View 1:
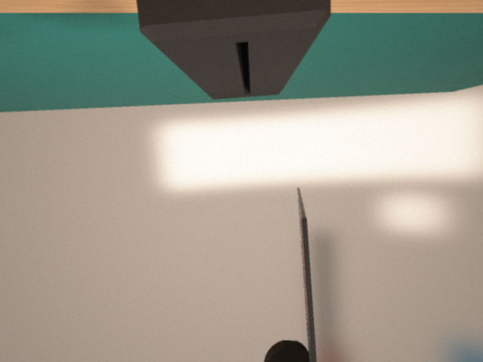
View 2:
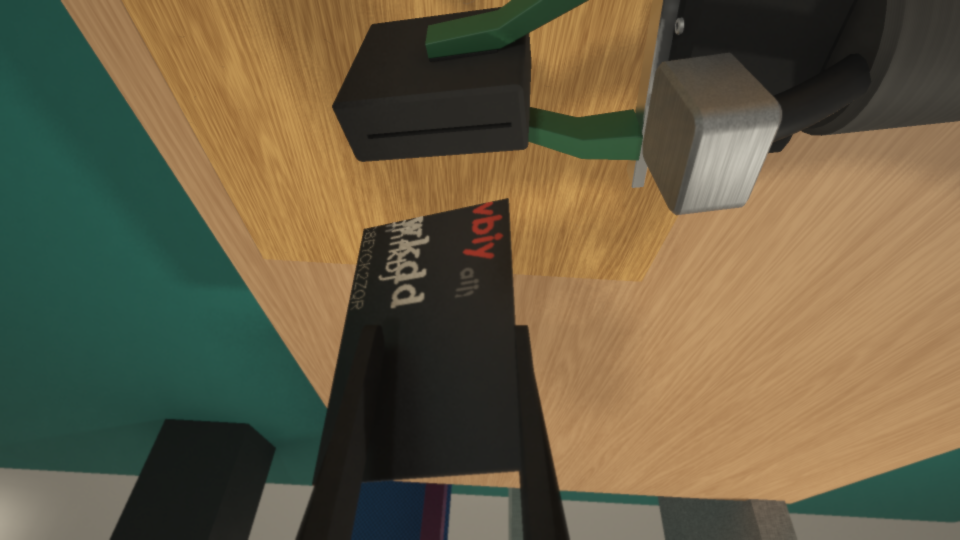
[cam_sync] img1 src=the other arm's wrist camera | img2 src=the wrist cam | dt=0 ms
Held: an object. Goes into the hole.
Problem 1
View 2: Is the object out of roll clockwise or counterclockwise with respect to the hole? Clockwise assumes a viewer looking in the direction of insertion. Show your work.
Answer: Across its tip, its midline runs from [367, 228] to [504, 199]
Matched to the hole, that would run from [363, 222] to [506, 206]
So it's rolled about 7° counterclockwise
Answer: counterclockwise

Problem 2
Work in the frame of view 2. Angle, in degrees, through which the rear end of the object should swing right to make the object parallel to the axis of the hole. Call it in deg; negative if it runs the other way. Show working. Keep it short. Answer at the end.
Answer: Tip at [433, 214]
50 mm back along its center line: [423, 342]
If it were straight, that would be at [407, 341]
The difference has a component of 15.2 px right
At about 3.53 px/mm, that's 15.2 / 3.53 = 4.3 mm
Its rear end leans asin(4.3 / 50) = 5° that way, so its tip points left
Answer: -5

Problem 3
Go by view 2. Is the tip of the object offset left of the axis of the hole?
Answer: no

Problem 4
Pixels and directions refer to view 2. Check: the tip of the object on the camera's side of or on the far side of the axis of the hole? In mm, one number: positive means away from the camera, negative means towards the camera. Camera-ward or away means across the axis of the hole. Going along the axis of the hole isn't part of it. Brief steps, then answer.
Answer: View 2: tip at [433, 214], hole at [437, 131]
View 1: tip at [300, 197], hole at [245, 77]
Let g be the gap along the axis, d the offset away from view 2's camera, and s the offset to the right in view 2
s ≈ 5.1 mm
In view 2 it looks 27.5 mm out along the axis: 0.61 g + 0.79 d - 0.02 s = 27.5
In view 1 it looks 30.3 mm out along the axis: 0.98 g + 0.07 d - 0.17 s = 30.3
Solving: g = 31.0 mm, d = 11.0 mm
Answer: 11.0

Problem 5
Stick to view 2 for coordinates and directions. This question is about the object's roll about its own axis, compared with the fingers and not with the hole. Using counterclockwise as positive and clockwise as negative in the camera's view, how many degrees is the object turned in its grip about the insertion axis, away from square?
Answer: +17°

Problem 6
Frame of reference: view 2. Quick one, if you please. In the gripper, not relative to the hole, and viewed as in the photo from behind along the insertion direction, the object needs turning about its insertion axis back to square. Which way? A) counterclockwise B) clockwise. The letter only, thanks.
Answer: B
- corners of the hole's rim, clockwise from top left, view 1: [235, 43], [248, 42], [250, 93], [244, 93]
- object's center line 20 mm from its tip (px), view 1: [305, 272]
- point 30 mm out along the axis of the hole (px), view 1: [253, 196]
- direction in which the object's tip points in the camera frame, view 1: [-0.08, -0.99, -0.06]
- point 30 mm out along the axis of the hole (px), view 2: [424, 186]
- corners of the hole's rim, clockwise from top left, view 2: [367, 134], [510, 122], [510, 127], [369, 139]
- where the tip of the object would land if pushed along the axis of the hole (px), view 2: [445, 156]
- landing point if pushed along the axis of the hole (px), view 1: [295, 73]
